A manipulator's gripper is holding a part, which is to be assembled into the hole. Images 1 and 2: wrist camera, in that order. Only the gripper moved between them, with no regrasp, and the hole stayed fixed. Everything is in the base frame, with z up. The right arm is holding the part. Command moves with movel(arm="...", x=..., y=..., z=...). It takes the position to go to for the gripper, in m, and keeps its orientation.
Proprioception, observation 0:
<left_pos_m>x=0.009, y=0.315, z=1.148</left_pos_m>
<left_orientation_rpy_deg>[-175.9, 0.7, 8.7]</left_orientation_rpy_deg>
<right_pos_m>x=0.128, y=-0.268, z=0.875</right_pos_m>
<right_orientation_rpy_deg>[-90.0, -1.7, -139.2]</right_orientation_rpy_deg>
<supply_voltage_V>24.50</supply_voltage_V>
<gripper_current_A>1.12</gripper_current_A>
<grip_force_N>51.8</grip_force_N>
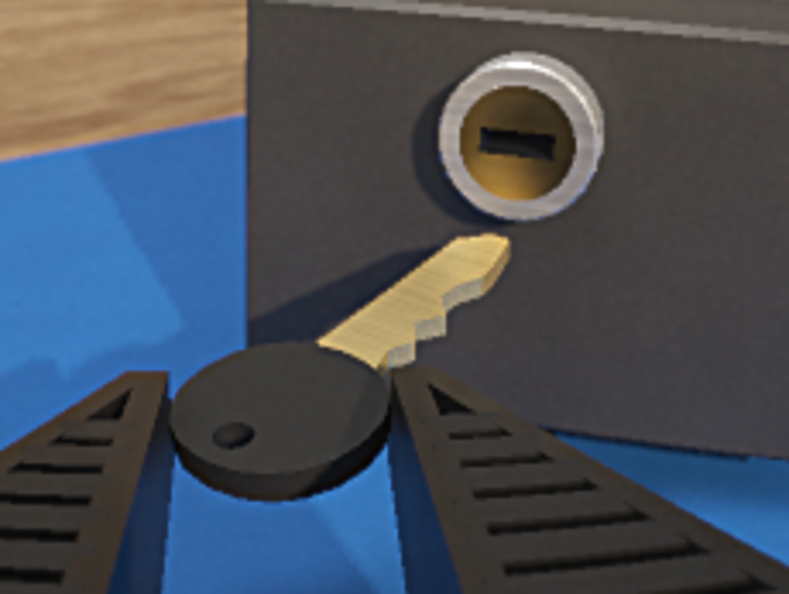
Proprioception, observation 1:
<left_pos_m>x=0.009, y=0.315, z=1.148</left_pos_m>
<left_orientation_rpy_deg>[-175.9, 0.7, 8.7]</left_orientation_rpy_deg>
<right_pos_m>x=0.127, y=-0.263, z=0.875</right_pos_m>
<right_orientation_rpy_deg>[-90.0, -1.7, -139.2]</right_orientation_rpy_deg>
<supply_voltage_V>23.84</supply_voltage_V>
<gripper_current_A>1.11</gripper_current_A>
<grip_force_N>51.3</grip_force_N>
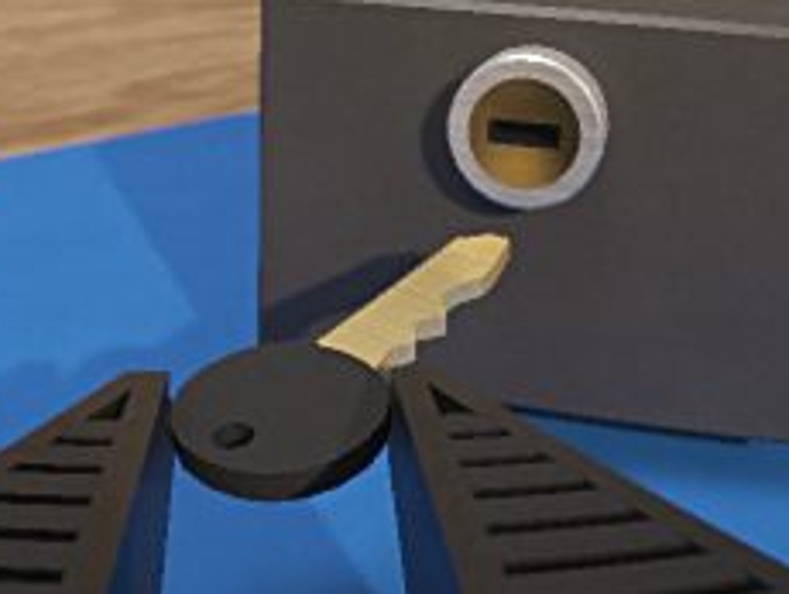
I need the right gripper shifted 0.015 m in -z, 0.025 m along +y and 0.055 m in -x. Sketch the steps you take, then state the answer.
Now at x=0.127, y=-0.263, z=0.875
Move by x=-0.055, y=0.025, z=-0.015
x: 0.127 - 0.055 = 0.072
y: -0.263 + 0.025 = -0.238
z: 0.875 - 0.015 = 0.860
Answer: movel(arm="right", x=0.072, y=-0.238, z=0.860)
